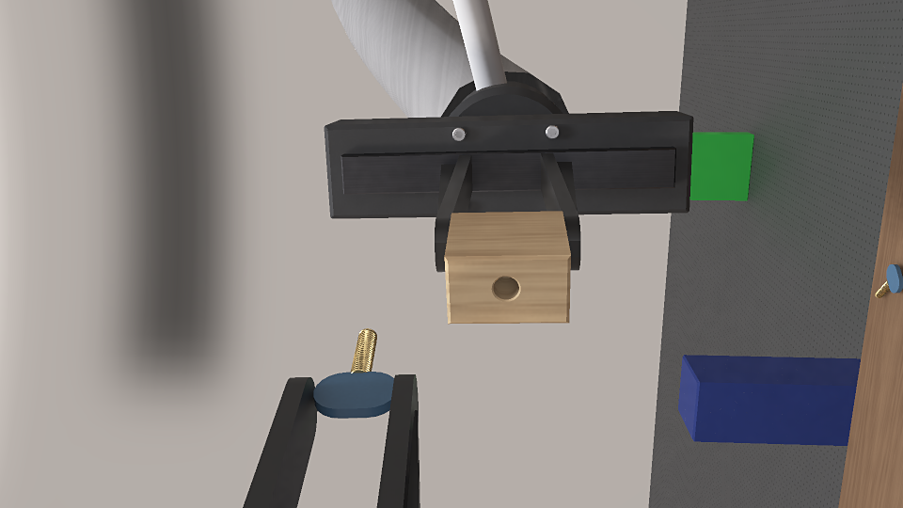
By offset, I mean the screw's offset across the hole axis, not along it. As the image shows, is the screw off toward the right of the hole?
No
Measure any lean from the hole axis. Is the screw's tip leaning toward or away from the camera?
It's leaning toward the camera.
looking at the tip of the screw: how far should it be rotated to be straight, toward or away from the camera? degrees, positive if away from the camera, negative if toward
+3°
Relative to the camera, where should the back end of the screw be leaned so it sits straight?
Toward the camera
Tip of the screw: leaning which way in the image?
Left
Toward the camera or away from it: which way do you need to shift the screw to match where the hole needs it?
Toward
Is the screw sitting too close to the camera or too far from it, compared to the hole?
Too far
